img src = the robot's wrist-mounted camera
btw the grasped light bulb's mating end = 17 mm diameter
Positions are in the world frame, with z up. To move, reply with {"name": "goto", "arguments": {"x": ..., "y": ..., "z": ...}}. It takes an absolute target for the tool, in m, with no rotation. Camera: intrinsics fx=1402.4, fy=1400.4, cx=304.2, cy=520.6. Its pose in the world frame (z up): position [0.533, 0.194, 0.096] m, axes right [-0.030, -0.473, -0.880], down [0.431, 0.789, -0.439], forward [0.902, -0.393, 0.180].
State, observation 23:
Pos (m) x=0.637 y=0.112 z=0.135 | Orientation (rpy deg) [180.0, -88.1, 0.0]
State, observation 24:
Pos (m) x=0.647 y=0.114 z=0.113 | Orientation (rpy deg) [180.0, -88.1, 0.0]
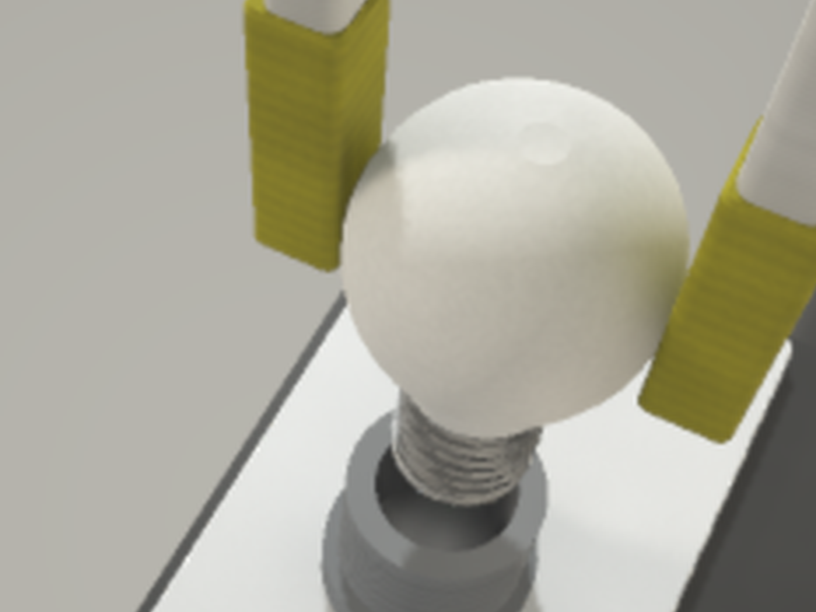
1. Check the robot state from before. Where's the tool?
x=0.647 y=0.114 z=0.113

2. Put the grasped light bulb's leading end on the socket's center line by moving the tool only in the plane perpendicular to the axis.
{"name": "goto", "arguments": {"x": 0.647, "y": 0.114, "z": 0.113}}

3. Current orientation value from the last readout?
[180.0, -88.1, 0.0]
